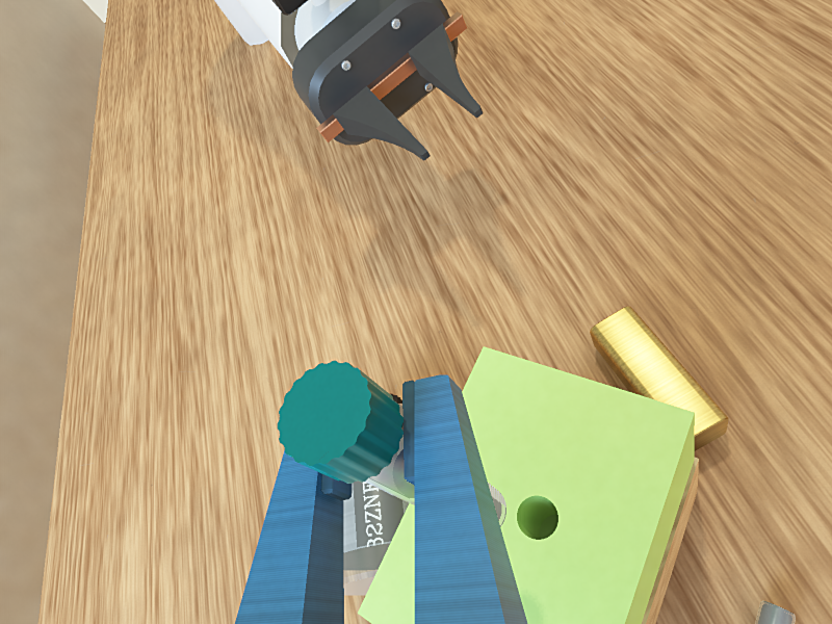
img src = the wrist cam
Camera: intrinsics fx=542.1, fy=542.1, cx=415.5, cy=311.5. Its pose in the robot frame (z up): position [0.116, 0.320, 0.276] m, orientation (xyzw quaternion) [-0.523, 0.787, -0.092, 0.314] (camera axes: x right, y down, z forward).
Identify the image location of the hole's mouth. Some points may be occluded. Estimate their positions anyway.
[537, 517]

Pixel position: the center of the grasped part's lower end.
[483, 510]

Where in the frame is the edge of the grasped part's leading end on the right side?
[505, 508]

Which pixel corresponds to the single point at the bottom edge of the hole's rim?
[539, 539]

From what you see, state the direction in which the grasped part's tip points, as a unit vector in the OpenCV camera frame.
[0.40, 0.47, 0.79]

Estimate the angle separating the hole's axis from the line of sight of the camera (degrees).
15

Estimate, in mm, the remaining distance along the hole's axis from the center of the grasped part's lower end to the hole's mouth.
40.1 mm

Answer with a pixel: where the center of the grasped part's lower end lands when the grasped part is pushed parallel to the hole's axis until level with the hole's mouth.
[525, 536]

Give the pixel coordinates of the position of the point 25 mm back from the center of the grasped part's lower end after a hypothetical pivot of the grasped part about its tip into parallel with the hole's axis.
[445, 486]

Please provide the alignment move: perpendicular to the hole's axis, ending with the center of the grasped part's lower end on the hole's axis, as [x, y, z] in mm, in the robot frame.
[3.5, -5.3, 0.0]

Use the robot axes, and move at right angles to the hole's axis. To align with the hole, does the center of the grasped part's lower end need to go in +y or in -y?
-y

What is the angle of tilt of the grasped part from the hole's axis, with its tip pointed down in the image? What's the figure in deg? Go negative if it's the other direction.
0

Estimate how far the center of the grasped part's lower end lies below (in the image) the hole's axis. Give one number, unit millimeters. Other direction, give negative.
4.9

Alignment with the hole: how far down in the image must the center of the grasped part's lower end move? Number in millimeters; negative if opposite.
-4.9

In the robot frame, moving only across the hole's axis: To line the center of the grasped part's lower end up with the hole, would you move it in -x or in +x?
+x

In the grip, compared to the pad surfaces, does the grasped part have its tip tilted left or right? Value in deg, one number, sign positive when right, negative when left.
0

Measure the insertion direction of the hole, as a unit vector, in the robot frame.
[0.00, 0.00, -1.00]

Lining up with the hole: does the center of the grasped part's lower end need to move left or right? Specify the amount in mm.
4.1 mm right
